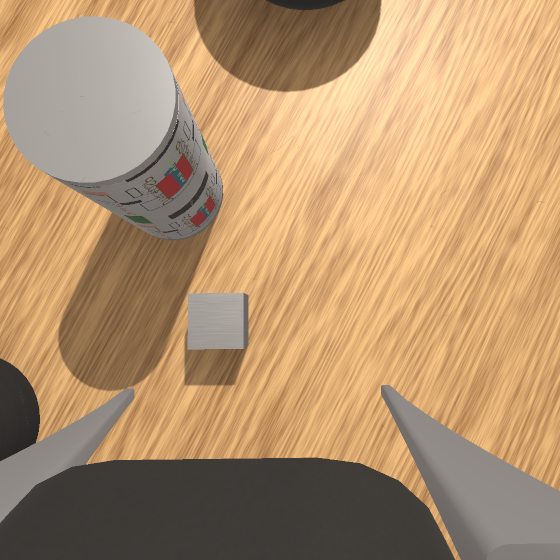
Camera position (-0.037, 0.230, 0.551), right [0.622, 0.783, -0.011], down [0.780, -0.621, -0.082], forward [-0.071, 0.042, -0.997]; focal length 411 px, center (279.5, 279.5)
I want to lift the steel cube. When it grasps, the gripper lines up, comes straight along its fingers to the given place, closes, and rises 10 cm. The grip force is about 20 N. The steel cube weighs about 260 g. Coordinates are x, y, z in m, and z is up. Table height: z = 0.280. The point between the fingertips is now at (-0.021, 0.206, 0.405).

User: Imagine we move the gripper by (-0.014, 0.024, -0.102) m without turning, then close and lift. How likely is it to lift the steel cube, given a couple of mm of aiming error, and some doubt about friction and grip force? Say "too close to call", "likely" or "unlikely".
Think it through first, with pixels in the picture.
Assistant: Open fingertips: (214, 316) and (357, 314)
Their height above the table: 0.023 m
Way in: a finger hits the steel cube at (209, 323).
Answer: unlikely
